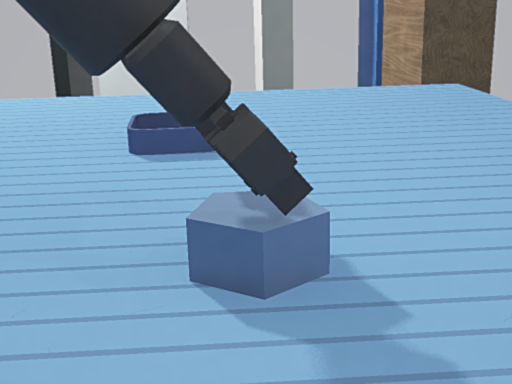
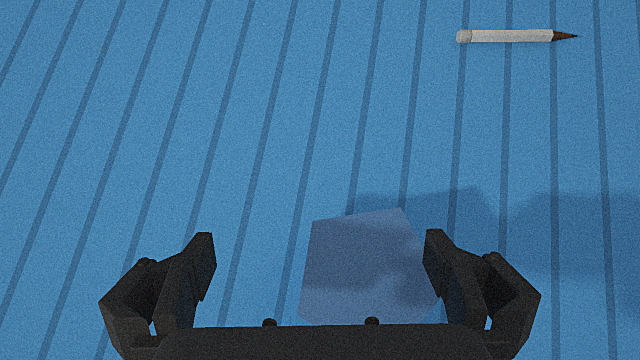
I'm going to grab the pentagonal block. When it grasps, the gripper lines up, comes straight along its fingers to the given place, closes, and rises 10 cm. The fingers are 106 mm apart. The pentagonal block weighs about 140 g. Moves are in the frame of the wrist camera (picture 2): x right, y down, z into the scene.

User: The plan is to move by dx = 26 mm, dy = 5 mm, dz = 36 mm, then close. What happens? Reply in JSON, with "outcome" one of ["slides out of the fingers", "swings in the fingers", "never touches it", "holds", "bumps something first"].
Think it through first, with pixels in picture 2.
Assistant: Open fingertips: (274, 246) and (448, 243)
Their height above the table: 13 mm
Way in: clear.
The fingers overlap it by 40 mm from their tips.
Width at the pads: 77 mm
Once gripped, the pads press on it about 15° from head-on.
Weight: about 140 g
Center of mass: (364, 277)
The pads can hold that.
Answer: {"outcome": "holds"}
